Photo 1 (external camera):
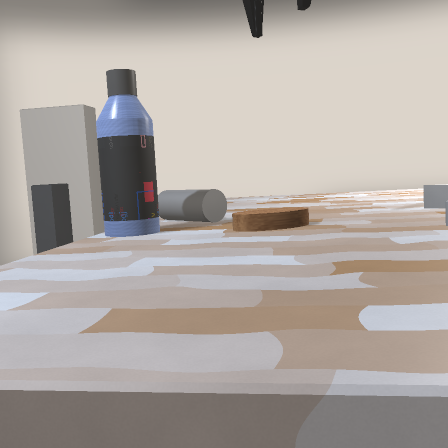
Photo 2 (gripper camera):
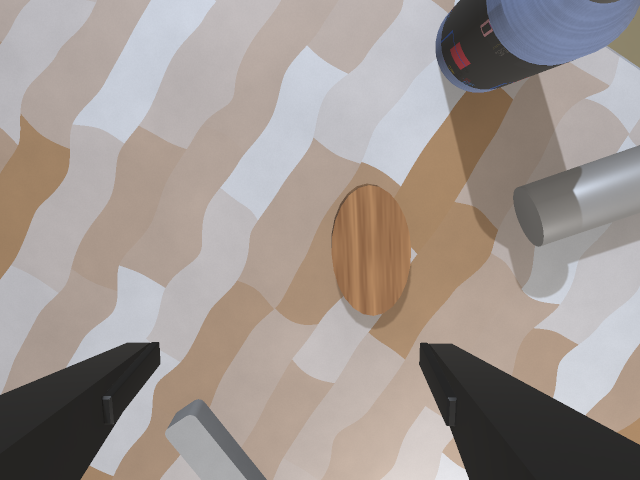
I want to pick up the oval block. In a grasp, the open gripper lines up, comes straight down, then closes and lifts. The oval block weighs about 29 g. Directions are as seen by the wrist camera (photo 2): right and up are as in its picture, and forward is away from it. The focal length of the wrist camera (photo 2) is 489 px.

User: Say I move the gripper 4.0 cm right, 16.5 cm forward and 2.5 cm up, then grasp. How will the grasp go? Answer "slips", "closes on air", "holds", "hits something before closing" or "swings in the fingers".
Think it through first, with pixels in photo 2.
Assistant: Open fingertips: (312, 250) and (429, 250)
Their height above the table: 1.1 cm
Way in: clear.
The fingers overlap it by 0.5 cm from their tips.
Width at the pads: 4.7 cm
Once gripped, the pads press on it head-on.
Weight: about 29 g
Center of mass: (370, 249), 0.0 cm horizontally from the middle of where it's gripped
The pads can hold that.
Answer: holds

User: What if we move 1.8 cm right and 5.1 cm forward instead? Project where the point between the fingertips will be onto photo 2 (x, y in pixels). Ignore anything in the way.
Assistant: (345, 322)

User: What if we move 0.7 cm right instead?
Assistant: (314, 353)

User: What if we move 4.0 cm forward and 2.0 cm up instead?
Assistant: (296, 271)

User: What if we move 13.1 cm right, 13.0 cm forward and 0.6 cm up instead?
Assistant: (545, 287)

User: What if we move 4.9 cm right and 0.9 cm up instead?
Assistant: (467, 320)

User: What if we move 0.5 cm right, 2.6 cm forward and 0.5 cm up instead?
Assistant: (308, 319)

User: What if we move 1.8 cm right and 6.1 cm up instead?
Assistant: (353, 133)
